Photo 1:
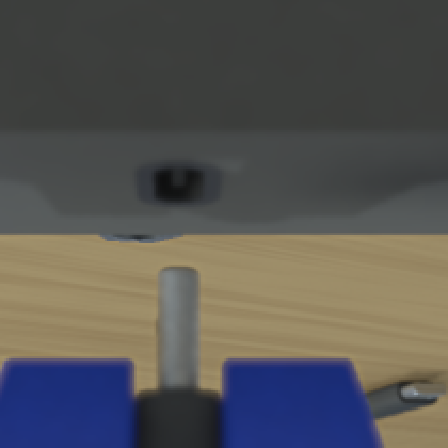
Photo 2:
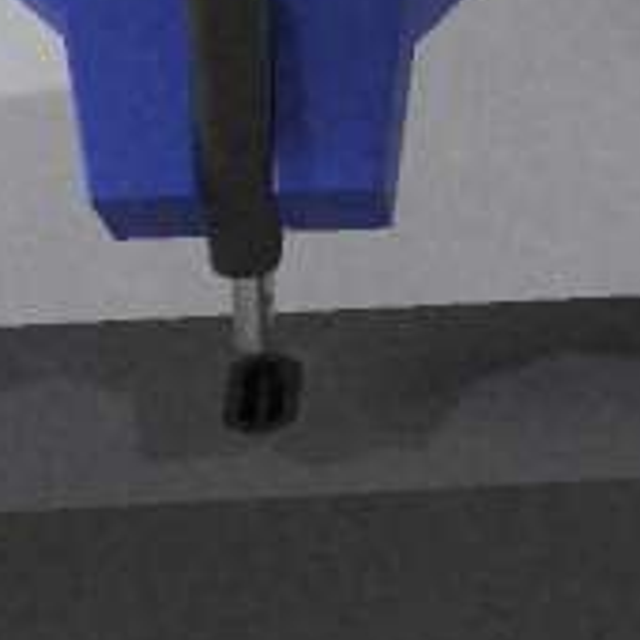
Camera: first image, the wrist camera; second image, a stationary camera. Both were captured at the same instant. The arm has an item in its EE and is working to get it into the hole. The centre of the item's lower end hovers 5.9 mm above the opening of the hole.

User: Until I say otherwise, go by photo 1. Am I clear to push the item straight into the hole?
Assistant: Yes. It's lined up and straight, so guide it straight in.
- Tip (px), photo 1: (178, 279)
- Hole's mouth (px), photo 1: (178, 185)
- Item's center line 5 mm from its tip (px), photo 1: (178, 363)
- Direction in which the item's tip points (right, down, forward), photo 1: [0.00, -0.89, 0.46]
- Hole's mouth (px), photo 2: (262, 392)
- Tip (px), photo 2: (256, 325)
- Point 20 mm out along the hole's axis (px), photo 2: (241, 157)
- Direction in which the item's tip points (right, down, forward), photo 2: [-0.02, 0.89, 0.45]
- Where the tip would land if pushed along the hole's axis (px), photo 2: (262, 393)
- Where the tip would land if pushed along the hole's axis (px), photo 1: (178, 185)
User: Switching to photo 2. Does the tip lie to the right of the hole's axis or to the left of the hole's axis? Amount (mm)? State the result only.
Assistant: 0 mm
